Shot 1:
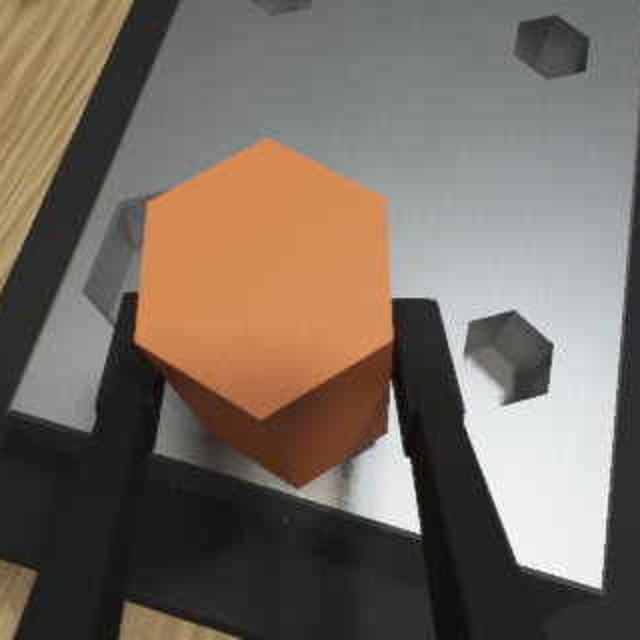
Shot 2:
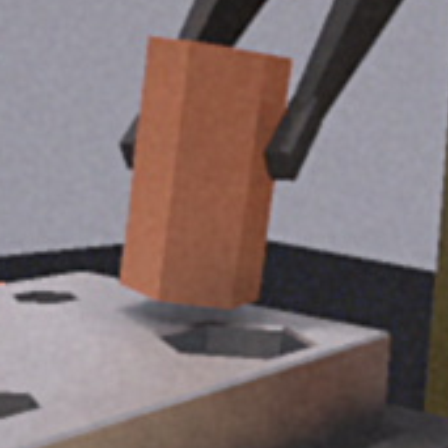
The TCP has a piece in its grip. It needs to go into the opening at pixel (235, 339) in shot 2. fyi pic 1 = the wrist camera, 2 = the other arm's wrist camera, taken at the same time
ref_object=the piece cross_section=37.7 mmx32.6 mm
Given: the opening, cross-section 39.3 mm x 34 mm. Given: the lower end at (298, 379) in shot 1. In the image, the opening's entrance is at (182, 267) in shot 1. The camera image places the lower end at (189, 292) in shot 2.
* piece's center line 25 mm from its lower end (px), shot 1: (287, 345)

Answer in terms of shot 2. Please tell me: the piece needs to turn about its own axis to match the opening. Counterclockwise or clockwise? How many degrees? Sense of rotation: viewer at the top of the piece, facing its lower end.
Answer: 15° clockwise
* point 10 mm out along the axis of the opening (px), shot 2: (236, 299)
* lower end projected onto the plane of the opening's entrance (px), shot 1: (297, 387)

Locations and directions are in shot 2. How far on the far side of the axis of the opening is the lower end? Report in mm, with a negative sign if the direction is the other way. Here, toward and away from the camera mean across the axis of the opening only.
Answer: 31.2

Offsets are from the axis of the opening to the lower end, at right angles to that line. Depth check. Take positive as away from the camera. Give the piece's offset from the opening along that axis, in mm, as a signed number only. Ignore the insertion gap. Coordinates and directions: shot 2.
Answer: +31.2
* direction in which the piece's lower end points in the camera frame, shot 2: [-0.15, 0.96, 0.24]

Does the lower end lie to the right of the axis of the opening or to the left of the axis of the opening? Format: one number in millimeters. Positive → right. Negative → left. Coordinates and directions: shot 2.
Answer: -12.3

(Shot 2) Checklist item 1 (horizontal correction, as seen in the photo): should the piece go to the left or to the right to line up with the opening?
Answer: Right
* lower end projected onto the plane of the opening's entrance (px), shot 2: (188, 310)
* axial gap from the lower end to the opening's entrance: 5.1 mm

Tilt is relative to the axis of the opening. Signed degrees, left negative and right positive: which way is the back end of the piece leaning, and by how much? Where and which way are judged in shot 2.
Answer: +6°

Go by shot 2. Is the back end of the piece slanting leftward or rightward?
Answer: It slants rightward.

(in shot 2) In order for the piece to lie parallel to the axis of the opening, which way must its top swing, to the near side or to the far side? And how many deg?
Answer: 0°
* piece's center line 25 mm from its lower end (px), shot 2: (201, 200)

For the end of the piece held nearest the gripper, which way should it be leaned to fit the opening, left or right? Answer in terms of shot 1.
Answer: right
